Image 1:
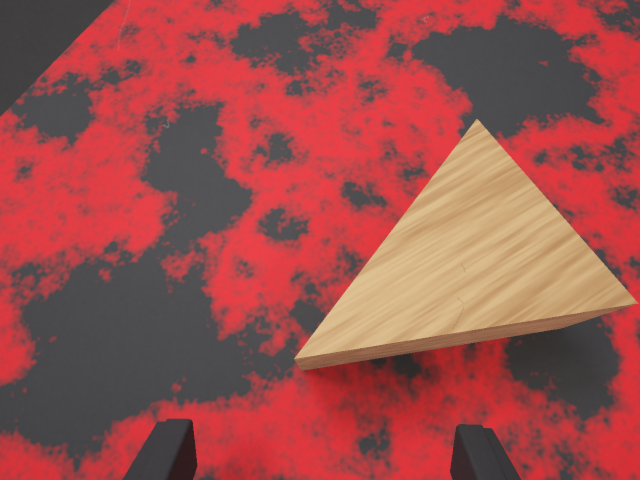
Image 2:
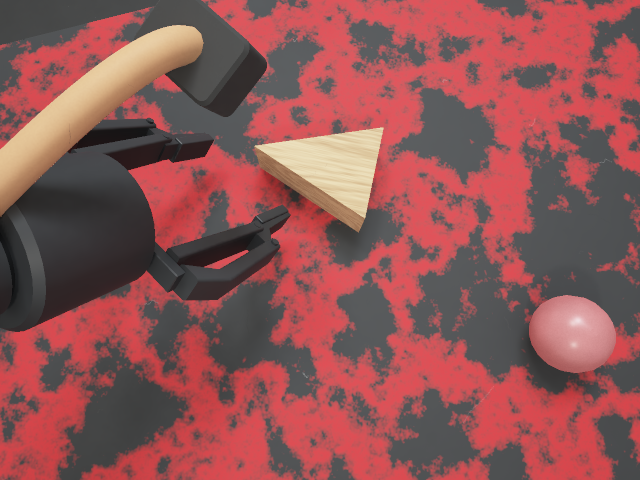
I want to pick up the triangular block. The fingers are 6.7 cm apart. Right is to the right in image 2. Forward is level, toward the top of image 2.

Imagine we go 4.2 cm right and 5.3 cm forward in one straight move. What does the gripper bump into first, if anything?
The triangular block
